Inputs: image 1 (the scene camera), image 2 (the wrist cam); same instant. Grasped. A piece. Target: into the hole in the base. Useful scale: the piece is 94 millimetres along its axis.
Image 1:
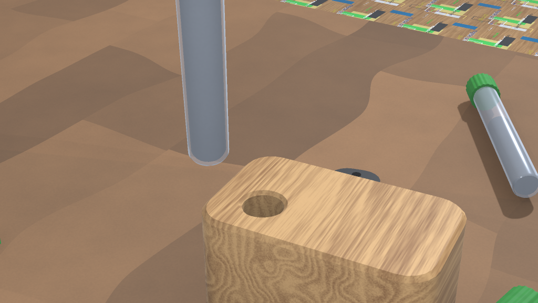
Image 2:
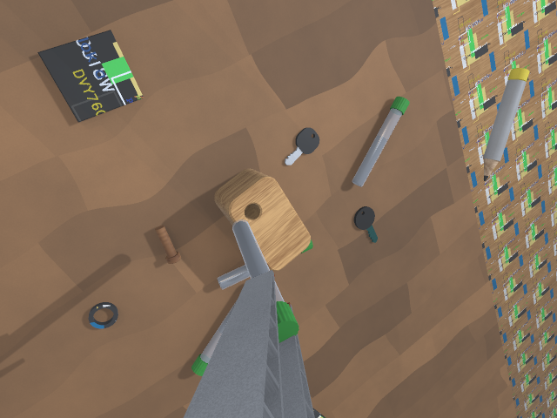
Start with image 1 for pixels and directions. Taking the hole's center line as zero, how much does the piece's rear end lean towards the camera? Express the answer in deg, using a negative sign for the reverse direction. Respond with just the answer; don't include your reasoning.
15
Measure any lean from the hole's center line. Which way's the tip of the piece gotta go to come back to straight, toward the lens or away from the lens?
Toward
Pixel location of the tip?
[208, 152]
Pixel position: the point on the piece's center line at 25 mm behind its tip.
[204, 84]
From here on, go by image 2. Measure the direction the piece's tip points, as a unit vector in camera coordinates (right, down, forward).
[-0.30, -0.47, 0.83]
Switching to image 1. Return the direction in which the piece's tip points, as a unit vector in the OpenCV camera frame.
[-0.01, 0.72, 0.70]
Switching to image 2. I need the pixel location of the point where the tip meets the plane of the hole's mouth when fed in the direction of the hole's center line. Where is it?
[230, 216]
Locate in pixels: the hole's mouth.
[252, 212]
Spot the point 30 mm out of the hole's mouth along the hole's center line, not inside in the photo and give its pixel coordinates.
[268, 223]
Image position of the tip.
[240, 226]
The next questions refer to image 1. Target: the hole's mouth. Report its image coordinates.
[263, 203]
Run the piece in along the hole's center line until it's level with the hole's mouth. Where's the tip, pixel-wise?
[212, 222]
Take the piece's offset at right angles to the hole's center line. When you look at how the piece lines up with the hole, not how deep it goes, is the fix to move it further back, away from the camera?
Yes
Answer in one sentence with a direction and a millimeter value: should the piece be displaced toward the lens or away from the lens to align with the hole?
It should be displaced 9.3 mm away from the lens.
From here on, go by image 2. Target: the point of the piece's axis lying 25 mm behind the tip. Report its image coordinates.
[248, 247]
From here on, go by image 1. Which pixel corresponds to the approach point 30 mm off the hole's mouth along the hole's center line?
[261, 116]
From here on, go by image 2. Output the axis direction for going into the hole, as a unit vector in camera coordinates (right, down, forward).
[-0.42, -0.25, 0.87]
